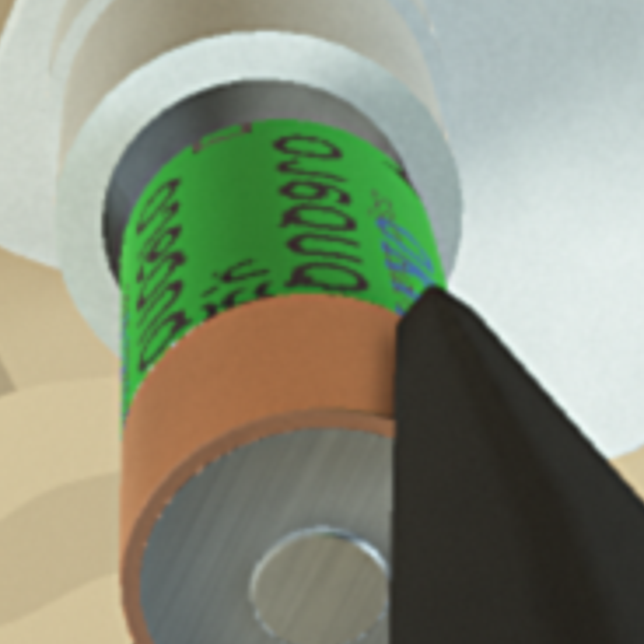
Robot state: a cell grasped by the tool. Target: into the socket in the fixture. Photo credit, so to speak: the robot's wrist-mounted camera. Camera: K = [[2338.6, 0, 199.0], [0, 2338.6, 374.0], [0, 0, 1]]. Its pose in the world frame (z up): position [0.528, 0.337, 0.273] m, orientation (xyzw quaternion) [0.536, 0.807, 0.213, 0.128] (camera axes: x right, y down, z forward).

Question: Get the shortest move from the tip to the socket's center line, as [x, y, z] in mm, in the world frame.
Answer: [-0.5, -2.1, 0.0]

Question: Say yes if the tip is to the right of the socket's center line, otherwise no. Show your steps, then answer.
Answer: Tip at (278, 263), socket at (258, 225)
Gap along the axis ≈ 6.7 mm
Pushed straight in, it lands at (274, 236)
Its miss has a component of 14.9 px to the right
Scale that way ≈ 9.3 px/mm
Offset = 14.9 / 9.3 = 1.6 mm
So: Yes

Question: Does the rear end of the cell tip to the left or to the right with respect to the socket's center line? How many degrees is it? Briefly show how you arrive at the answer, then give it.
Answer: Tip at (278, 263)
50 mm back along its center line: (310, 514)
If it were straight, that would be at (308, 517)
The difference has a component of 2.9 px to the right
At about 11.58 px/mm, that's 2.9 / 11.58 = 0.3 mm
Its rear end leans asin(0.3 / 50) = 0° that way
So: 0°

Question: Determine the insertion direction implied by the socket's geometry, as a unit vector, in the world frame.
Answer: [0.00, 0.00, -1.00]

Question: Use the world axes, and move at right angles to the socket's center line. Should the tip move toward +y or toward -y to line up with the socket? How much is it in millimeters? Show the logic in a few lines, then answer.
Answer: Move to the right ≈ -1.6 mm, along [-0.49, 0.87, 0.00]
Move further from the camera ≈ -1.5 mm, along [0.87, 0.49, 0.00]
y: -1.6 × 0.87 + -1.5 × 0.49 = -2.1 mm
So: 2.1 mm -y
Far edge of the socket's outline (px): (274, 362)
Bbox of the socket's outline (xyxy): [101, 78, 415, 363]
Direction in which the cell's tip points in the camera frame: [-0.03, -0.48, 0.88]
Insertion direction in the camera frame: [-0.02, -0.48, 0.88]
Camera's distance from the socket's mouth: 25.2 cm
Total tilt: 0°
